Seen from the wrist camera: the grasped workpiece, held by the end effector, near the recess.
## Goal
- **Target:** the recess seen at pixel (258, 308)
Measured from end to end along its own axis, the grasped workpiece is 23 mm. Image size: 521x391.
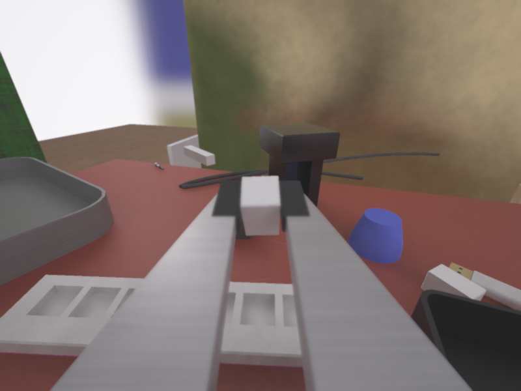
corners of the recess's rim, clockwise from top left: [243, 292], [274, 294], [275, 326], [239, 324]

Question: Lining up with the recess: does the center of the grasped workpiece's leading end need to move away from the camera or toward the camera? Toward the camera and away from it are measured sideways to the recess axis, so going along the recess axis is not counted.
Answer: toward

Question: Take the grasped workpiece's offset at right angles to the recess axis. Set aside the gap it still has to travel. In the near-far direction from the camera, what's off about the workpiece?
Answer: It's too far from the camera.
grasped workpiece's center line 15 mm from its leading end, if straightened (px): [262, 193]
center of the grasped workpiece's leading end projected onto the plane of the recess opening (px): [261, 286]
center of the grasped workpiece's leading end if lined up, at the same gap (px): [258, 240]

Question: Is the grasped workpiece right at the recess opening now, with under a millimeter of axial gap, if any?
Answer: no
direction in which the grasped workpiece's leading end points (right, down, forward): [0.04, 0.61, 0.79]

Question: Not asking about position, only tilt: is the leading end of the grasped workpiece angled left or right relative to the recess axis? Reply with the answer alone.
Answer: right

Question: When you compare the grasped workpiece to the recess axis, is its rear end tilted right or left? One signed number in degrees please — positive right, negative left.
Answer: -2.8
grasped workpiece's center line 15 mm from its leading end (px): [261, 202]

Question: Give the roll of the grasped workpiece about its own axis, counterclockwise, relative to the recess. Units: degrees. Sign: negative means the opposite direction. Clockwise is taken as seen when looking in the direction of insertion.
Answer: 2.3
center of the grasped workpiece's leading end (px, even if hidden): [262, 221]
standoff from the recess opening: 47 mm

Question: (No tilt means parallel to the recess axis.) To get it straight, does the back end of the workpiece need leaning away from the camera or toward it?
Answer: Away from the camera

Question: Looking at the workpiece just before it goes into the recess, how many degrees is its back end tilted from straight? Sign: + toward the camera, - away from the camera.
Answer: +21.5°
